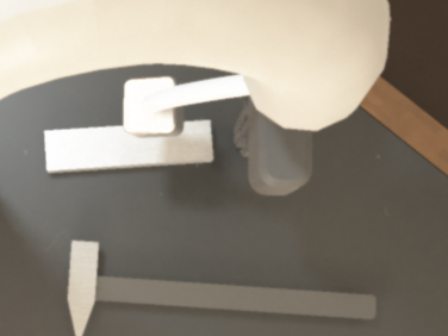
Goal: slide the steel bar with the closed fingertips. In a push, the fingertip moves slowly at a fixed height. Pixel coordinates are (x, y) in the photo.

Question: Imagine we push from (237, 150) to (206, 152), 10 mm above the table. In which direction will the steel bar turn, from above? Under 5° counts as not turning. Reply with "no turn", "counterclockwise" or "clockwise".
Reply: no turn
